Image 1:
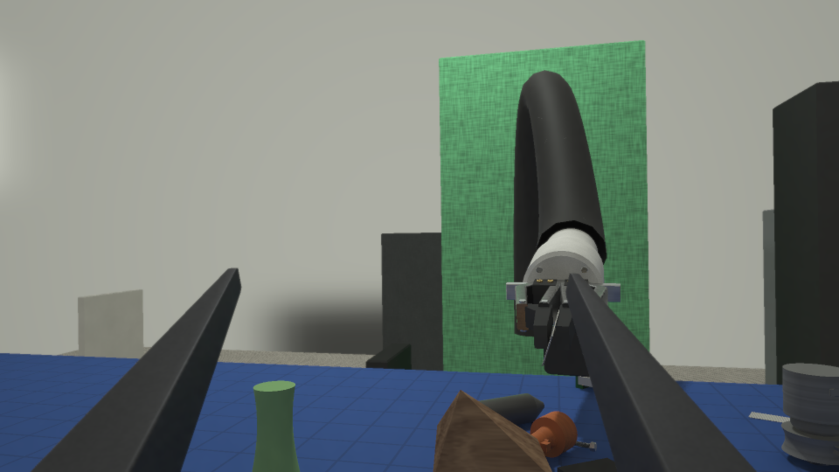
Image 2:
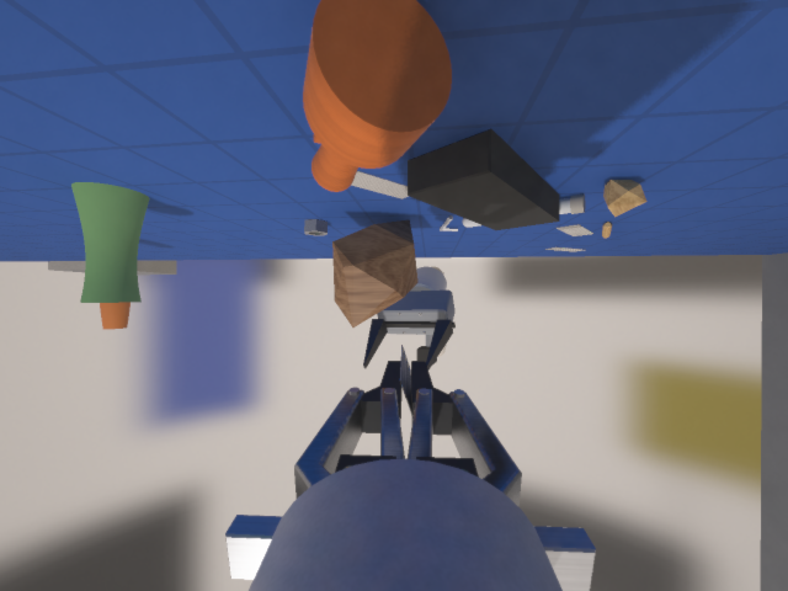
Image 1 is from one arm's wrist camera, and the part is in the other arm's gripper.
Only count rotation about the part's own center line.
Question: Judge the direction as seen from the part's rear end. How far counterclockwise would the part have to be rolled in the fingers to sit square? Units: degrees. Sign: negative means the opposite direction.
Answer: -18
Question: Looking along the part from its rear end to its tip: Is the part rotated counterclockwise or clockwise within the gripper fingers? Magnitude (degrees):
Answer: Counterclockwise, 18°
